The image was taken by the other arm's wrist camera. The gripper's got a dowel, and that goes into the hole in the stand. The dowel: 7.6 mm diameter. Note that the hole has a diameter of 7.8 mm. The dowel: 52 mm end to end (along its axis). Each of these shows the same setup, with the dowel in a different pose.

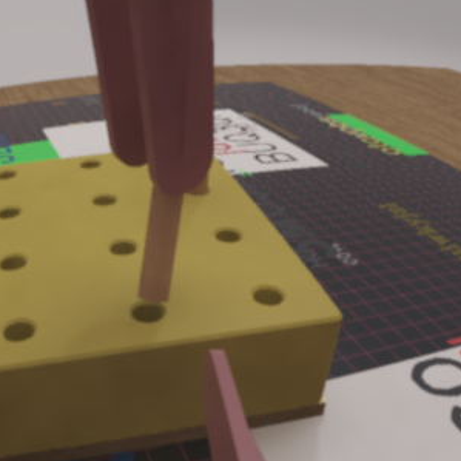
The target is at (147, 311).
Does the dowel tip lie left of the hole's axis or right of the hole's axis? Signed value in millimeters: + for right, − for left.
1.2
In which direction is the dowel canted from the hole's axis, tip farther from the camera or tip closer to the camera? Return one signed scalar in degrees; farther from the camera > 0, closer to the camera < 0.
-23
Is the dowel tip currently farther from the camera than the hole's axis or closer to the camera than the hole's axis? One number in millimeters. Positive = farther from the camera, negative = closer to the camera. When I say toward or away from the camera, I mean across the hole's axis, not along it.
0.9

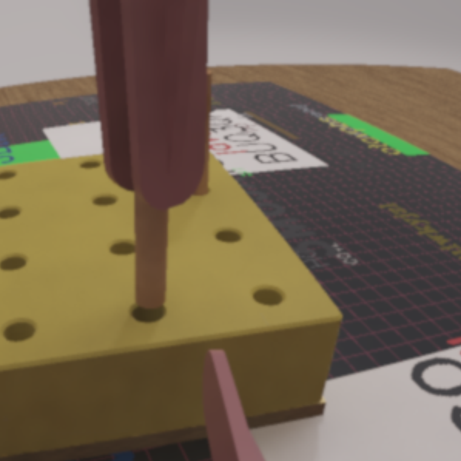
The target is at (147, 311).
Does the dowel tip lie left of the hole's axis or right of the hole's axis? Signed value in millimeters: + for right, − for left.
0.6
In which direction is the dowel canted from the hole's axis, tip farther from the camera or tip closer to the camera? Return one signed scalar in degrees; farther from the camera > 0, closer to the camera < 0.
3
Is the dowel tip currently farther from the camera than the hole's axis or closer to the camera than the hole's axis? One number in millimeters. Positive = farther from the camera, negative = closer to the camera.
2.2

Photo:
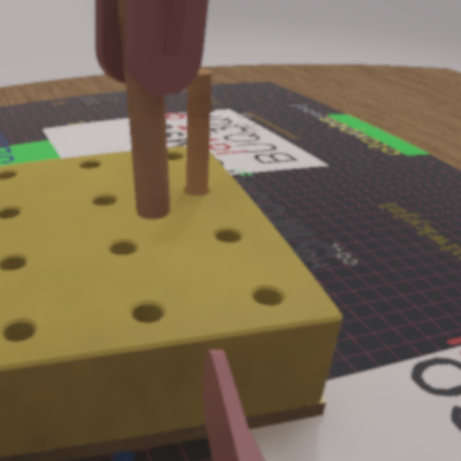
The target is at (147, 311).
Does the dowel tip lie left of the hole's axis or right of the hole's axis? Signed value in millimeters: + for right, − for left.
1.4
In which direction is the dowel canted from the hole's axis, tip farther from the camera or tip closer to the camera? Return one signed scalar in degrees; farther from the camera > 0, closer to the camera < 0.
3
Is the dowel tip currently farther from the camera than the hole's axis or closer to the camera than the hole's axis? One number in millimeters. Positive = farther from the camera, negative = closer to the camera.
1.1

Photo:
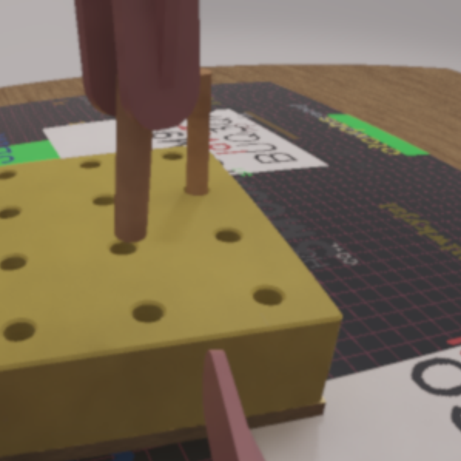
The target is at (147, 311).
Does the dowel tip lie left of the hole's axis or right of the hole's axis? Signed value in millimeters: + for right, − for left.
-3.7
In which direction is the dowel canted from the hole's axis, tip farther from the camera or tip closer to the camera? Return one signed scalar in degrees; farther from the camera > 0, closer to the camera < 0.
7
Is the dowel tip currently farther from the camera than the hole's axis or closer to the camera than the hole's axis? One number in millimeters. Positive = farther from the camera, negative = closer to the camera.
1.9

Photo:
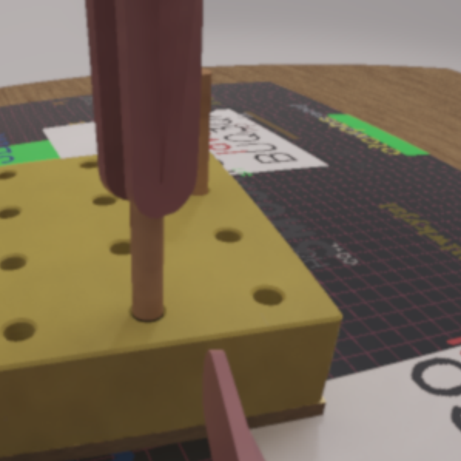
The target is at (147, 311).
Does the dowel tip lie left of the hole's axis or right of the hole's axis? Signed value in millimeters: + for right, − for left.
0.0
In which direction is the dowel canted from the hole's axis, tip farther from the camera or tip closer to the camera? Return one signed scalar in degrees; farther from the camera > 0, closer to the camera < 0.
0
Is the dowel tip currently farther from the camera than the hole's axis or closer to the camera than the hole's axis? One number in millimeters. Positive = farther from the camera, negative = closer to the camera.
0.0

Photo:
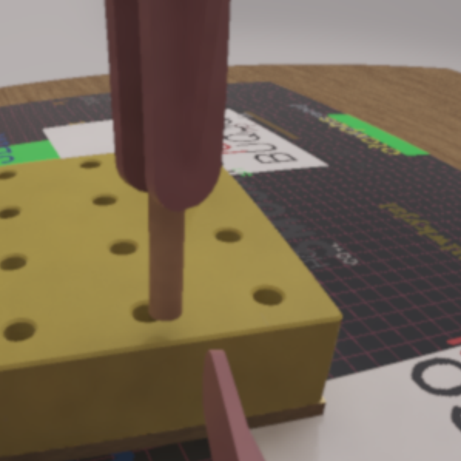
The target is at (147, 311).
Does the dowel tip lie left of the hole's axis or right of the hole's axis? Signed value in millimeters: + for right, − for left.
4.2
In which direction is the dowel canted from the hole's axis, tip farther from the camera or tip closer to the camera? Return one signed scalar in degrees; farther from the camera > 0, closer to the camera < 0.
0
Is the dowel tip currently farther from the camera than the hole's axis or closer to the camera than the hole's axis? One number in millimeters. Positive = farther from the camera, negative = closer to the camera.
-8.2

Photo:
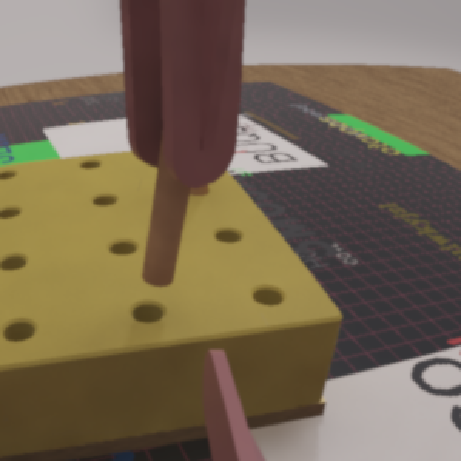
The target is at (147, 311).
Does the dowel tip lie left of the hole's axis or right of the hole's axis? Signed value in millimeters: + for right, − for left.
2.4
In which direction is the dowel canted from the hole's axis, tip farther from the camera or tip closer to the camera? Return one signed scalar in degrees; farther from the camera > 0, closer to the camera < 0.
5
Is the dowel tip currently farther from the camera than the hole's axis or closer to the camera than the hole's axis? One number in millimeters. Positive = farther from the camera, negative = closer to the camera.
1.6

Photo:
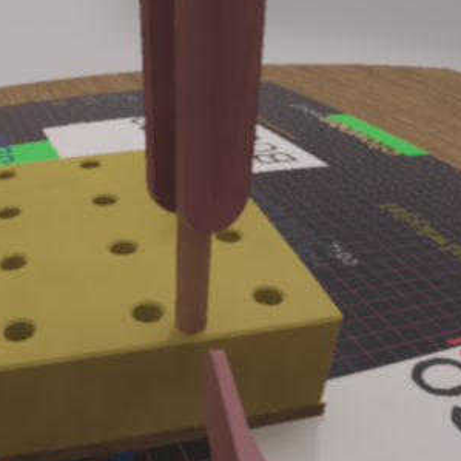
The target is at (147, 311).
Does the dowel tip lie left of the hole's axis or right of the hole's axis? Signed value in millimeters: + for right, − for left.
10.4
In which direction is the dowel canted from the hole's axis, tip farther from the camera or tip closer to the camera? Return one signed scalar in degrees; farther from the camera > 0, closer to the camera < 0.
3
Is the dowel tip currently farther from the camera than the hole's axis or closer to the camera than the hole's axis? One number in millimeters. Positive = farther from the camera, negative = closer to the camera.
-5.0
